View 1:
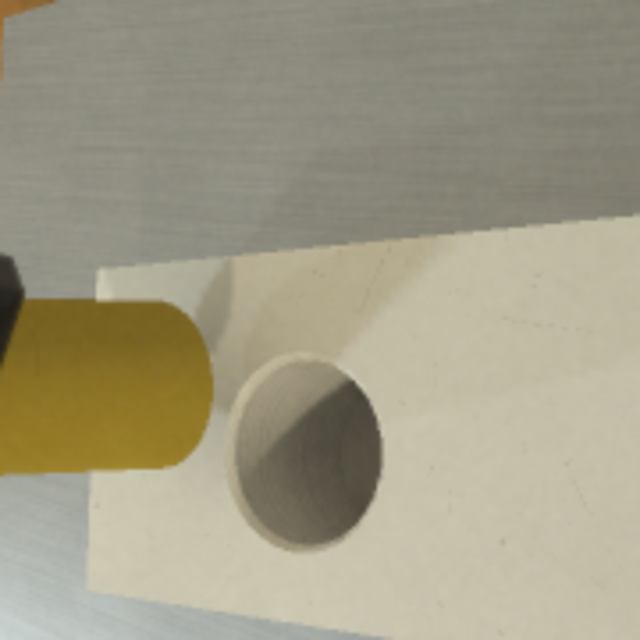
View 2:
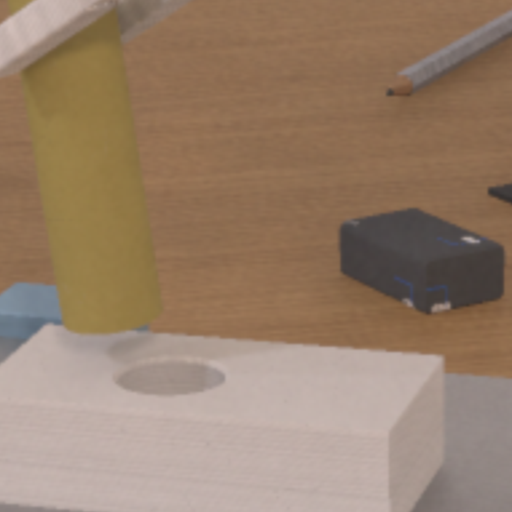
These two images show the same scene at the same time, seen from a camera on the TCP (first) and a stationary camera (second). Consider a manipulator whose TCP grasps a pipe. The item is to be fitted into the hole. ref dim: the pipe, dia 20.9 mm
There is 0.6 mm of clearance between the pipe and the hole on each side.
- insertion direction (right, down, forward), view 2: [0.04, 0.95, 0.31]
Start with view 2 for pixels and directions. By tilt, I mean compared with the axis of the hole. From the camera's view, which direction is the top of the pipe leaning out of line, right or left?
Left
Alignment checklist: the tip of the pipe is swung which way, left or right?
right
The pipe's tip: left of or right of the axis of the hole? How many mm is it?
left, 11.4 mm
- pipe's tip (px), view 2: (112, 315)
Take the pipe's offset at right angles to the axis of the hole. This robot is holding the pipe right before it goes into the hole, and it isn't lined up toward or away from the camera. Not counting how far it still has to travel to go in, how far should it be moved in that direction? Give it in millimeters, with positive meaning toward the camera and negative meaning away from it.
+12.1 mm
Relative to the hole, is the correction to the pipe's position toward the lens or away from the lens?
Toward the lens
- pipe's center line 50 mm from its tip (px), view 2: (75, 85)
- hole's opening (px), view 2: (171, 375)
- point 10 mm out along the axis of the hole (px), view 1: (241, 447)
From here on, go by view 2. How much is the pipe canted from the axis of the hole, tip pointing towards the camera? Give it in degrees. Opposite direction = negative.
-2
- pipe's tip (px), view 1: (156, 384)
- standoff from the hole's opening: 9.2 mm
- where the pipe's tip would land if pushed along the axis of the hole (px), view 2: (114, 357)
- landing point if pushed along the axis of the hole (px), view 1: (208, 389)
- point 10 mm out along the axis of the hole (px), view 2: (169, 328)
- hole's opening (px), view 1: (299, 451)
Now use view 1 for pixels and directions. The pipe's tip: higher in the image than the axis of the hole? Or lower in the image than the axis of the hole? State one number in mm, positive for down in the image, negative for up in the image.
-6.7
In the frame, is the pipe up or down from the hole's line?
It's up from the line in the frame.
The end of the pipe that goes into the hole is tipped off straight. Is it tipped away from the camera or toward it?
toward
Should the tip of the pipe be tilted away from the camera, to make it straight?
Yes
